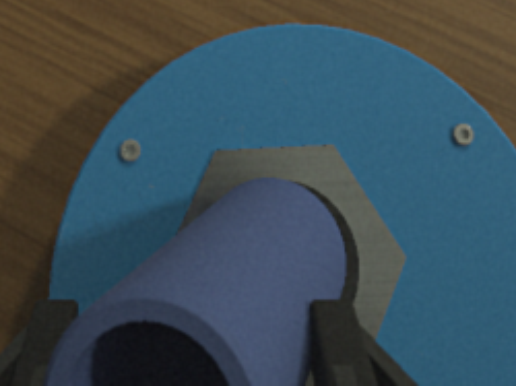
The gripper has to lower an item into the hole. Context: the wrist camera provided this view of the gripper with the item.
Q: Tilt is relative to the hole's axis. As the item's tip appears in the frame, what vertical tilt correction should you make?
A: Tip tilted down

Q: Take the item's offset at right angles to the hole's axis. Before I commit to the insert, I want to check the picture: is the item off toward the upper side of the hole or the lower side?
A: It's off toward the upper side in the picture.

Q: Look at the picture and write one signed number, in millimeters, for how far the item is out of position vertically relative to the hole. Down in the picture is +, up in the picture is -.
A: -2.3 mm

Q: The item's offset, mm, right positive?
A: -3.0 mm

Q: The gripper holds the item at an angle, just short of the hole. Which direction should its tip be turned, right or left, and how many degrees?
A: Left, 15 degrees

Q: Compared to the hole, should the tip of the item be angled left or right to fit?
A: Left.

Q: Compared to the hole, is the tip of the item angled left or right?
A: Right.
